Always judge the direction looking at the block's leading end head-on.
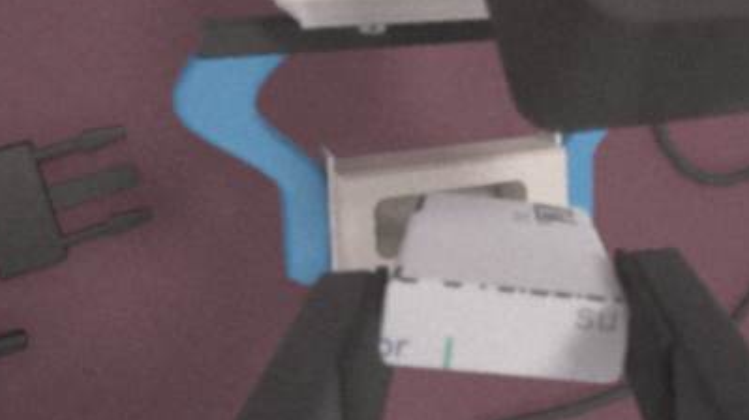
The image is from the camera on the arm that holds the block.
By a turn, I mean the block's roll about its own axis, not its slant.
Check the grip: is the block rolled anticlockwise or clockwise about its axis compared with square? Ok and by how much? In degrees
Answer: anticlockwise, 10°
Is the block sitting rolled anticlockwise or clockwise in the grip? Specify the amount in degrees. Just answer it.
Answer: anticlockwise, 10°
